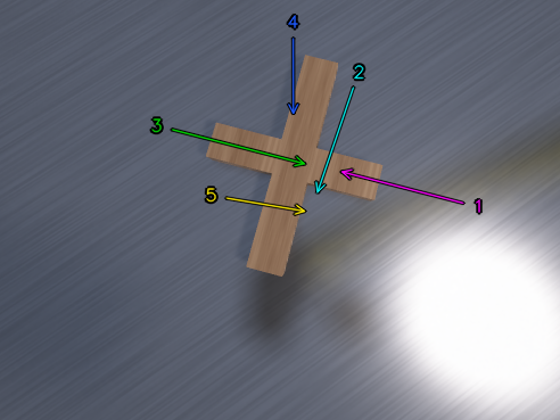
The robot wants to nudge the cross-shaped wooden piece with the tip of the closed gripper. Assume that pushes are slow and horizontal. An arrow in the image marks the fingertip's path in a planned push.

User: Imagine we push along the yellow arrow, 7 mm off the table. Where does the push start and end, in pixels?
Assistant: From (226, 198) to (304, 211)

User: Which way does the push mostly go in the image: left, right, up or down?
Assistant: right

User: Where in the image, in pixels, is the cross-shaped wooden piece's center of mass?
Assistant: (294, 162)

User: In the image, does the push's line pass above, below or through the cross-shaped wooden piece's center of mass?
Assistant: Below it

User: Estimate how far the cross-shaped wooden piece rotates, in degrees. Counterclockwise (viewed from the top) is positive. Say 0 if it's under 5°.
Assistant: 22
